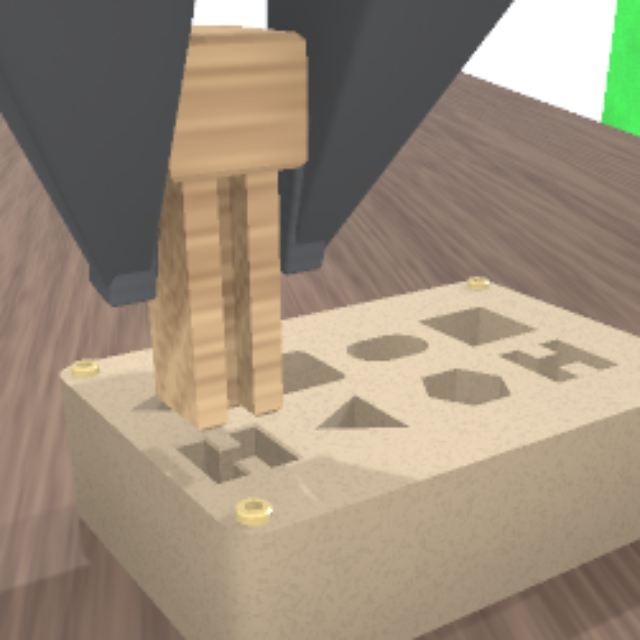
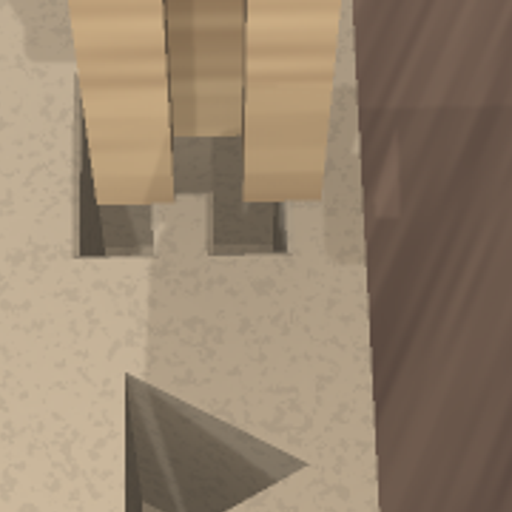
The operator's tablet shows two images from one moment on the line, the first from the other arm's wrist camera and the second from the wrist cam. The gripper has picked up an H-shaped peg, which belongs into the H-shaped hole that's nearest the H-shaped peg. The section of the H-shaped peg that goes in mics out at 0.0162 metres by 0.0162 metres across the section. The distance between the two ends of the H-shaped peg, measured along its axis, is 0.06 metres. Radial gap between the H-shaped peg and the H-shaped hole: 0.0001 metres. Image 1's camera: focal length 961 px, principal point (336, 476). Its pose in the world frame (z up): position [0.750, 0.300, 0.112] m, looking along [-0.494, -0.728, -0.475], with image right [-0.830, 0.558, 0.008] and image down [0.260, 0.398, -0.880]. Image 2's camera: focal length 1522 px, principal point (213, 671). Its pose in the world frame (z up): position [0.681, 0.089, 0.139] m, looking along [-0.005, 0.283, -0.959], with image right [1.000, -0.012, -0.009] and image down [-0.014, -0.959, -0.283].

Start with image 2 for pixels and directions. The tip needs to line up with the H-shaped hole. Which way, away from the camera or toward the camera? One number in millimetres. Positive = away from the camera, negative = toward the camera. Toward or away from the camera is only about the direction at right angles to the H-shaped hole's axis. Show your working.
Image 2: tip at (207, 116), H-shaped hole at (182, 160)
Image 1: tip at (219, 407), H-shaped hole at (237, 451)
Let g be the gap along the axis, d the offset away from image 2's camera, and s the offset to the right in image 2
s ≈ 2.1 mm
In image 2 it looks 3.0 mm out along the axis: 0.57 g + 0.82 d - 0.01 s = 3.0
In image 1 it looks 7.8 mm out along the axis: 0.89 g - 0.4 d - 0.22 s = 7.8
Solving: g = 8.3 mm, d = -2.1 mm
Final answer: 2.1

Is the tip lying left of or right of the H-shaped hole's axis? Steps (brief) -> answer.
Tip at (207, 116), H-shaped hole at (182, 160)
Gap along the axis ≈ 8.3 mm
Pushed straight in, it lands at (208, 182)
Its miss has a component of 25.8 px right
Scale that way ≈ 12.47 px/mm
Offset = 25.8 / 12.47 = 2.1 mm
Final answer: right

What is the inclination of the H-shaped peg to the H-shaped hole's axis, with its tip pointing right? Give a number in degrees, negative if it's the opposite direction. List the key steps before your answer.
Tip at (207, 116)
10 mm back along its center line: (205, 24)
If it were straight, that would be at (205, 24)
The difference has a component of 0.0 px right
At about 14.61 px/mm, that's 0.0 / 14.61 = 0.0 mm
Its rear end leans asin(0.0 / 10) = 0° that way
Final answer: 0

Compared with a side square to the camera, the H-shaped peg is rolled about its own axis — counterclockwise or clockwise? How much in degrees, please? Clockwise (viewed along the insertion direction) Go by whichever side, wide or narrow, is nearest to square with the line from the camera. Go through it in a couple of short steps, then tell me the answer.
Across its tip, its midline runs from (113, 118) to (301, 114)
Square to the camera, that would run from (113, 118) to (301, 114)
So it's rolled about 0°
Final answer: 0°

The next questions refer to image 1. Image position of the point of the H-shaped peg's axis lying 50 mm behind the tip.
(202, 103)

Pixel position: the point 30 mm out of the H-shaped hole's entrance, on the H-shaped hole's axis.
(229, 288)

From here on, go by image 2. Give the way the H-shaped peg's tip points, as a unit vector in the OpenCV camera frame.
[0.01, 0.28, 0.96]

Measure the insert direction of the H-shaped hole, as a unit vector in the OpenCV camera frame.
[0.01, 0.28, 0.96]

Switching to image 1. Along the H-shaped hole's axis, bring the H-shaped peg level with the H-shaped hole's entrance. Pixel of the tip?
(221, 450)

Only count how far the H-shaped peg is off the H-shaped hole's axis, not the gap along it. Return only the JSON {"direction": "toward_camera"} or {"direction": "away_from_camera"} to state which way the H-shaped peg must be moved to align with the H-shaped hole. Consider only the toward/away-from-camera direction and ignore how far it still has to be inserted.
{"direction": "toward_camera"}
